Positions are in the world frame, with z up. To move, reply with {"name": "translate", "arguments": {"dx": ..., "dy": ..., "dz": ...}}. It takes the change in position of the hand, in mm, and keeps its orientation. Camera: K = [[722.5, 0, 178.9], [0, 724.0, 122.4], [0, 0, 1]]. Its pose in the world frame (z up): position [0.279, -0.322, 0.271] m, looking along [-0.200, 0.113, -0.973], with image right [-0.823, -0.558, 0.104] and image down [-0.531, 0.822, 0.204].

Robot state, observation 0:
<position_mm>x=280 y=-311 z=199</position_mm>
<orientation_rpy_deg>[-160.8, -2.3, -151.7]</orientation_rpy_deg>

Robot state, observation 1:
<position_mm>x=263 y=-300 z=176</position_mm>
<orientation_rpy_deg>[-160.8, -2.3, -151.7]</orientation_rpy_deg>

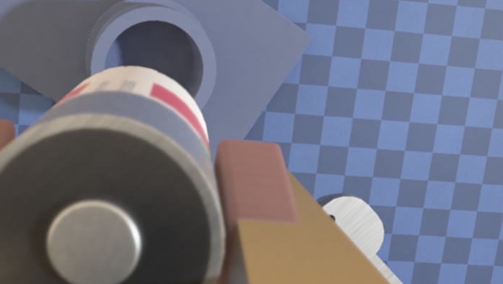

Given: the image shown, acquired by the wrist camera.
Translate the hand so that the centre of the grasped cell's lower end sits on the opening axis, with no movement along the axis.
{"name": "translate", "arguments": {"dx": -7, "dy": -7, "dz": 0}}
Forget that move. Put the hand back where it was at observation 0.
{"name": "translate", "arguments": {"dx": 17, "dy": -11, "dz": 23}}
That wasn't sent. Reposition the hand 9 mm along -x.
{"name": "translate", "arguments": {"dx": -9, "dy": 0, "dz": 0}}
